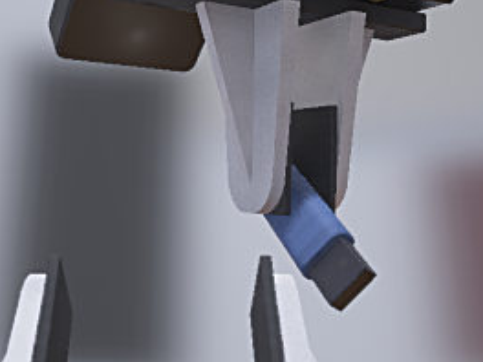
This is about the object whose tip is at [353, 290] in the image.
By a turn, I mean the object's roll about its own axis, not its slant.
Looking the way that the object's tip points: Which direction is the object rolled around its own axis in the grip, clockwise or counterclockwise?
counterclockwise
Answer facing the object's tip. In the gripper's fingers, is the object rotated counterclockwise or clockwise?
clockwise
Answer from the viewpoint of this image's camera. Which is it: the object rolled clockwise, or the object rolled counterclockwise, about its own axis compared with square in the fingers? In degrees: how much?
26 degrees clockwise
